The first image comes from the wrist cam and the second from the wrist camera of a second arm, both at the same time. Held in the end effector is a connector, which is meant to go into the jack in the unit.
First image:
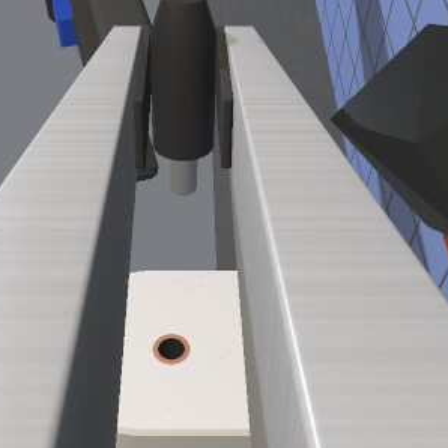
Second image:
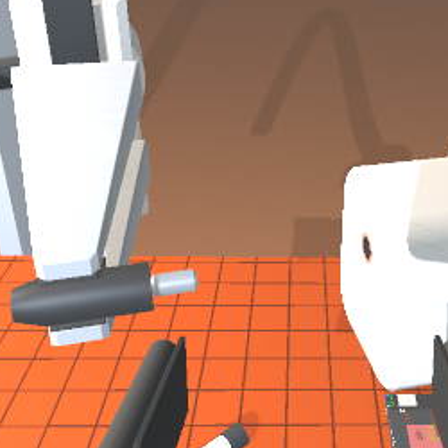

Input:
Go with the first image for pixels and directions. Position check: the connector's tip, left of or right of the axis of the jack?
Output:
right
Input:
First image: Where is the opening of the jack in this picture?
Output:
(171, 348)
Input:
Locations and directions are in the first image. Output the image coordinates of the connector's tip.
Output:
(183, 189)
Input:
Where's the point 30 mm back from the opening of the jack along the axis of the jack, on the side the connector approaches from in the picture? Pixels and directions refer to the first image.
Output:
(170, 244)
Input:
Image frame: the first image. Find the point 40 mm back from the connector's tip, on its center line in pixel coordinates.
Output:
(183, 5)
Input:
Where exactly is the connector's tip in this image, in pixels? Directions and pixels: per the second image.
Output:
(196, 279)
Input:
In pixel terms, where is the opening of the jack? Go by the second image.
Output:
(366, 248)
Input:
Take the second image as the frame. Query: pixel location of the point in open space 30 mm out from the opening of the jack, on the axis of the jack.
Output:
(254, 263)
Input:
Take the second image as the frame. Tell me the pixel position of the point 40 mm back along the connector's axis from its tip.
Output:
(22, 304)
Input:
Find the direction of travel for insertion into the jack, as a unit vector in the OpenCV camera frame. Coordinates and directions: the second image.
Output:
[0.96, -0.10, 0.27]
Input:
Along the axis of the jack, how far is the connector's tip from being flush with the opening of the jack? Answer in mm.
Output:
44.5 mm
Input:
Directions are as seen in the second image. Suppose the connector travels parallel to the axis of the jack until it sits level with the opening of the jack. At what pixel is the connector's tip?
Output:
(365, 255)
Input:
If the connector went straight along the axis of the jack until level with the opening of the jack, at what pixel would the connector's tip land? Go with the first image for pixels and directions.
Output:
(183, 351)
